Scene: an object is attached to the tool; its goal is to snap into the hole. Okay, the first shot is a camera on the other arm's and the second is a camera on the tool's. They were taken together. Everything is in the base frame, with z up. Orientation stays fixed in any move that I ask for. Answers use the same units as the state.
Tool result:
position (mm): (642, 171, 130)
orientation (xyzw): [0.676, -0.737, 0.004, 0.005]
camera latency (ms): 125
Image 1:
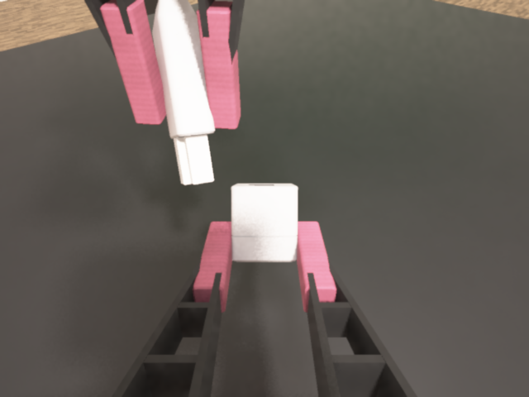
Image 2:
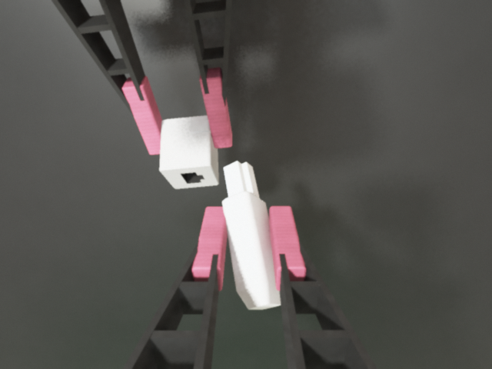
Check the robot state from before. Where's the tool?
(642, 171, 130)
